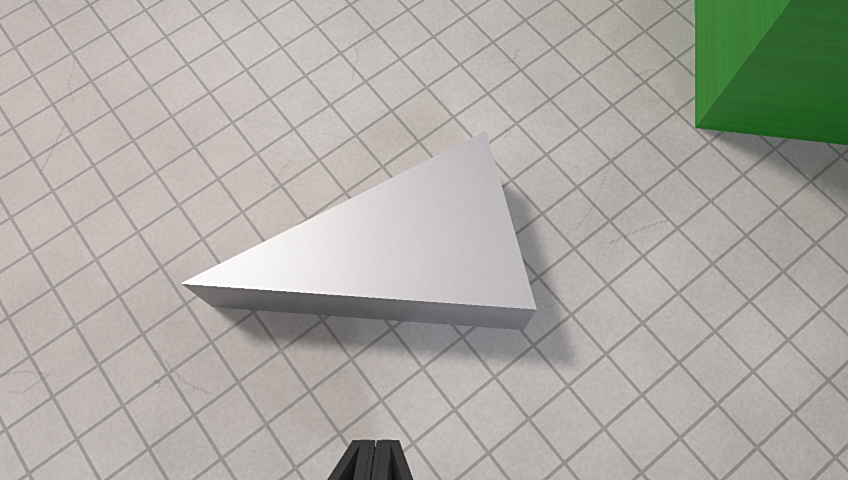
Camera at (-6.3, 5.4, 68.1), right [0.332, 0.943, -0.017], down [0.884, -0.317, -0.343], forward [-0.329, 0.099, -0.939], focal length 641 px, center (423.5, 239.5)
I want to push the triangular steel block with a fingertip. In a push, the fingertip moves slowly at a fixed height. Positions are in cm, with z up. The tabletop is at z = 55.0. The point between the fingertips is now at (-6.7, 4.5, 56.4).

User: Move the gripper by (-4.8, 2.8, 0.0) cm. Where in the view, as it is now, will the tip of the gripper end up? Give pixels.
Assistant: (435, 185)

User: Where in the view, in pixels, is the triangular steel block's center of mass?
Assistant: (404, 252)

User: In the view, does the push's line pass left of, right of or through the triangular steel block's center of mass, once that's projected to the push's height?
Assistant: Right of it

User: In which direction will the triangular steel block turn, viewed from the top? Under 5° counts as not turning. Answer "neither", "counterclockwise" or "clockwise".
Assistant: counterclockwise
